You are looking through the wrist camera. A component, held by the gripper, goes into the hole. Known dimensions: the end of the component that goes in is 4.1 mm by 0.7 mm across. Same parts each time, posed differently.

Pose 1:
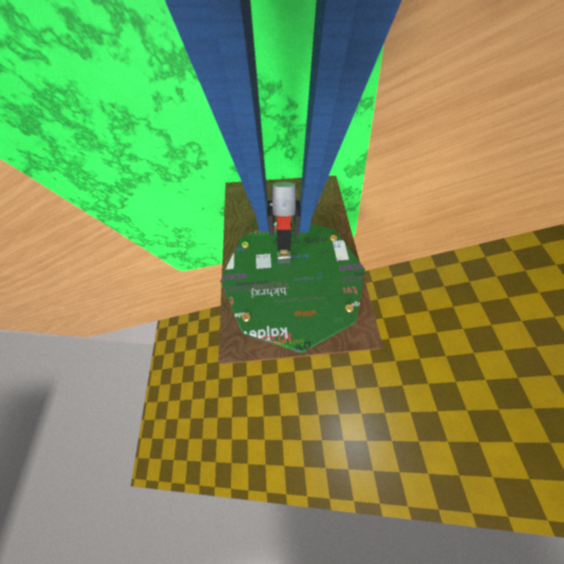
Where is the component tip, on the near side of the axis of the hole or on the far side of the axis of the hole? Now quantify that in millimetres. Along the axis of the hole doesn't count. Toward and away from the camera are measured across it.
0.1 mm to the far side

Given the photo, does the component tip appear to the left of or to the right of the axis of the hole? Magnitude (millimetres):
0.1 mm right
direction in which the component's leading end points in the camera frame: [0.00, 0.41, 0.91]

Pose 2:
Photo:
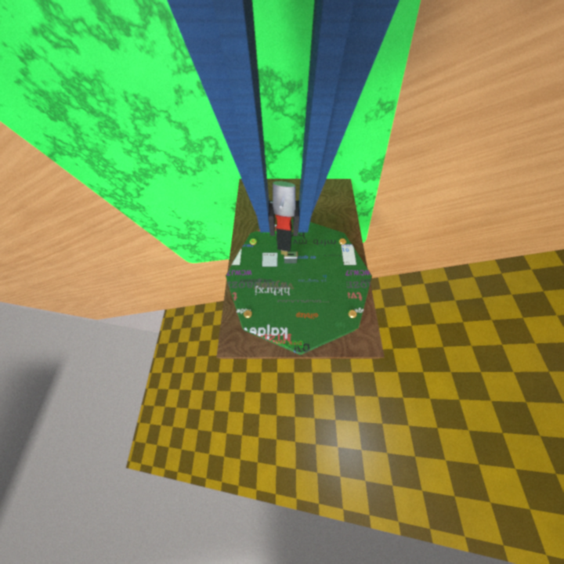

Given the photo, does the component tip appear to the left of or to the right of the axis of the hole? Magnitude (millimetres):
4.2 mm left
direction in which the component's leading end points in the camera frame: [0.00, 0.42, 0.91]

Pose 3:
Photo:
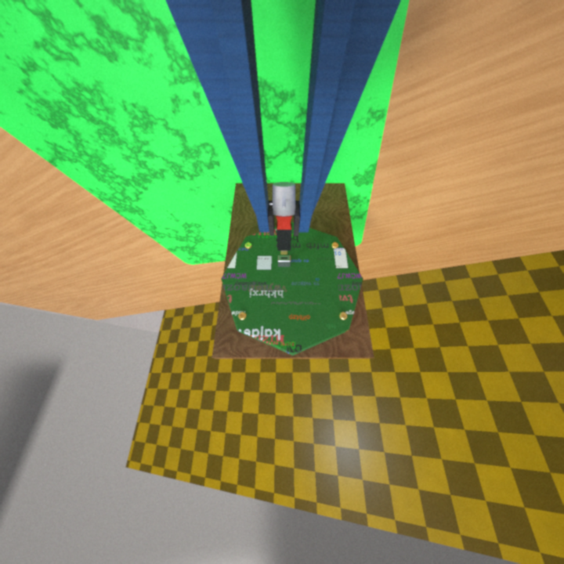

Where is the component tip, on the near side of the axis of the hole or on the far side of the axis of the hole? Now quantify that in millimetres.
0.0 mm

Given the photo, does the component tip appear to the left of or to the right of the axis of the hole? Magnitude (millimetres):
0.0 mm
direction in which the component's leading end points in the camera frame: [0.00, 0.42, 0.91]

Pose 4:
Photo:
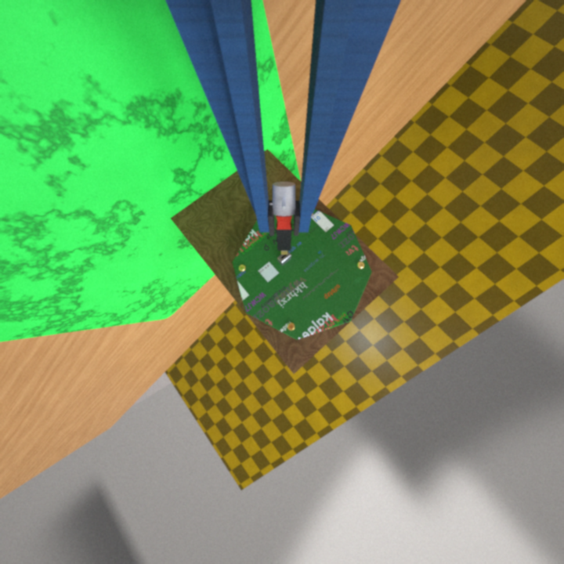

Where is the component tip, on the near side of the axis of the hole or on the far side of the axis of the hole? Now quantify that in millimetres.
0.1 mm to the far side

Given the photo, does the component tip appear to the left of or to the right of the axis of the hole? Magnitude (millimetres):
0.2 mm right
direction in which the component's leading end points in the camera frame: [0.00, 0.42, 0.91]

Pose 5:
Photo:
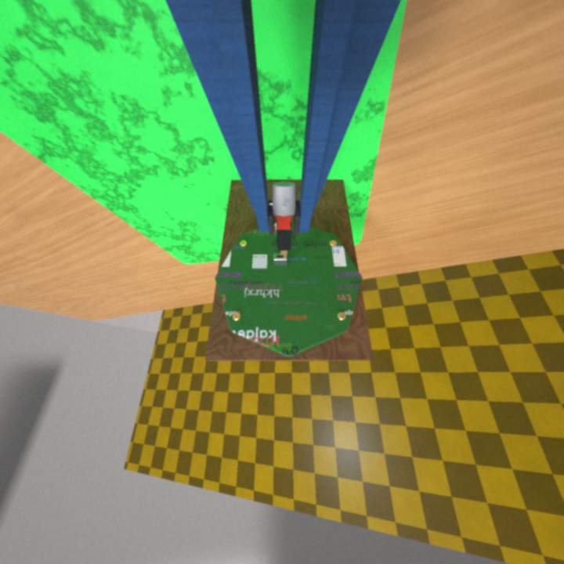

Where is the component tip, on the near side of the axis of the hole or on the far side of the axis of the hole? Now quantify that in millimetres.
1.5 mm to the far side

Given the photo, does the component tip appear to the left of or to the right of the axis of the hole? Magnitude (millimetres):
2.5 mm right
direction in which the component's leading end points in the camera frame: [0.00, 0.42, 0.91]

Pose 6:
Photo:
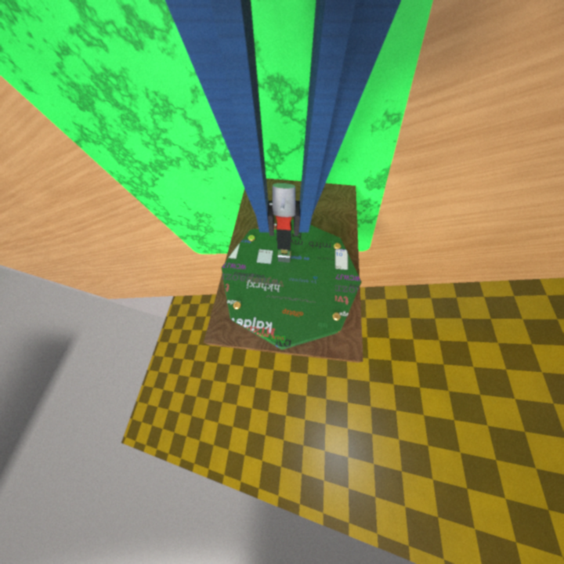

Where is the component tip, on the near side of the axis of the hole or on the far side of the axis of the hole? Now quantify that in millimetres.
2.5 mm to the near side

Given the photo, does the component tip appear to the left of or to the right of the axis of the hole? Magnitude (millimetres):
0.1 mm left
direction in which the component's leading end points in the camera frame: [0.00, 0.39, 0.92]

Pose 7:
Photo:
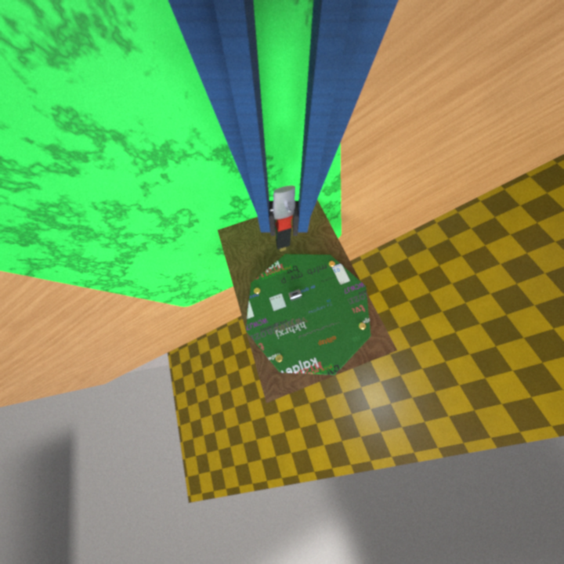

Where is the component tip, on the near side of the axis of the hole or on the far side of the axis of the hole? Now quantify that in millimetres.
22.1 mm to the far side

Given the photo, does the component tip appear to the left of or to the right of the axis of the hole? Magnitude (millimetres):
5.6 mm left
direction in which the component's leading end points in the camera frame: [-0.02, 0.33, 0.94]

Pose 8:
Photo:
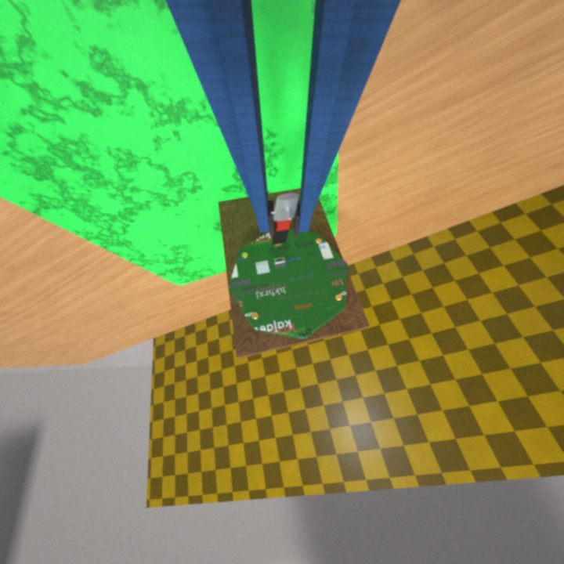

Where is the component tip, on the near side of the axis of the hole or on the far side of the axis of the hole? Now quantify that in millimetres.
4.0 mm to the near side

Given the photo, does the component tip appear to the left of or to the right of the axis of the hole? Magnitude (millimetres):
0.5 mm left
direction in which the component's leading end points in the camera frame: [-0.10, 0.21, 0.97]
